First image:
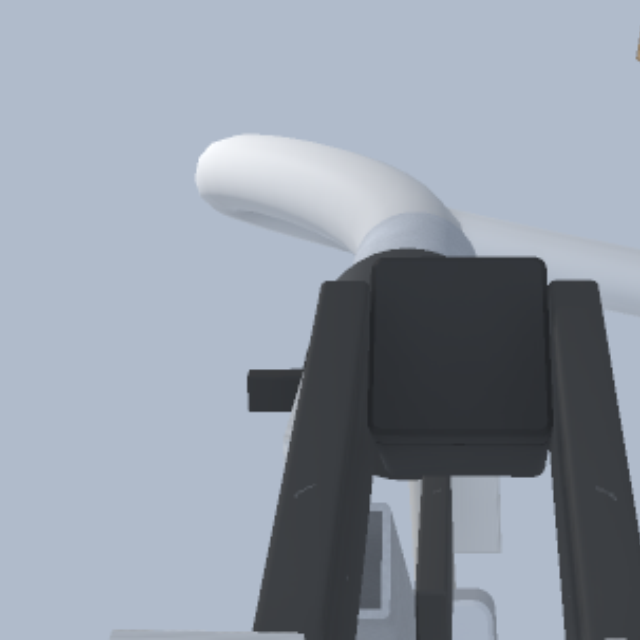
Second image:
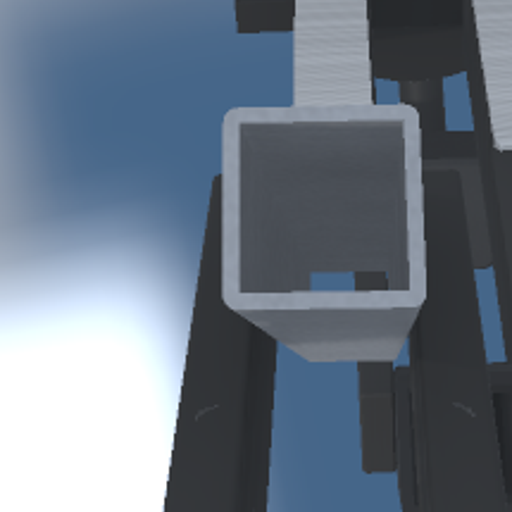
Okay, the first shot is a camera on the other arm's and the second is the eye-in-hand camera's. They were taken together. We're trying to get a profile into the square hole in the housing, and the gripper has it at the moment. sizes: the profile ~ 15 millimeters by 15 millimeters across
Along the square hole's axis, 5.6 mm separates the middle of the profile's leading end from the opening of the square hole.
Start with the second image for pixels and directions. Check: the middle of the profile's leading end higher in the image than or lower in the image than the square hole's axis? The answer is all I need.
higher

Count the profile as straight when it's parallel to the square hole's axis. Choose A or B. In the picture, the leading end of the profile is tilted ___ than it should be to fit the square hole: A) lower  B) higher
A

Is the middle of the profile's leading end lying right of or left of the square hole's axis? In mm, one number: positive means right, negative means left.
-18.5

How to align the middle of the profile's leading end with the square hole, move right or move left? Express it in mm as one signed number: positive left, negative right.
-18.5

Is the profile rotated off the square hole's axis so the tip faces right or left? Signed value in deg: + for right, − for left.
0

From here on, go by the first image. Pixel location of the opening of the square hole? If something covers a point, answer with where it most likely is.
(463, 394)

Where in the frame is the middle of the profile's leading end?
(335, 559)

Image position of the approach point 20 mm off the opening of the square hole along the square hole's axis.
(466, 425)

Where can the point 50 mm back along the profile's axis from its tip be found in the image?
(365, 620)

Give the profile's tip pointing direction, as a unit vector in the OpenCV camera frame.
[-0.07, -0.55, -0.83]

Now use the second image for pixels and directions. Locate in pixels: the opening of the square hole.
(467, 444)

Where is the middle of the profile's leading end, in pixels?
(350, 312)

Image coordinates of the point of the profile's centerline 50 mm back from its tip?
(344, 288)

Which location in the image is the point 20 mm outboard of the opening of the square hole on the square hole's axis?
(477, 460)

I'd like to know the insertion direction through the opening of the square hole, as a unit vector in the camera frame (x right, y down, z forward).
[0.05, 0.26, 0.97]

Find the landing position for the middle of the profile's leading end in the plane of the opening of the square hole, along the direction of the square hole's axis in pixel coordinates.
(350, 311)

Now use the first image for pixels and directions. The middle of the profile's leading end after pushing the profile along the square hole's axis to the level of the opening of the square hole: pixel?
(331, 554)
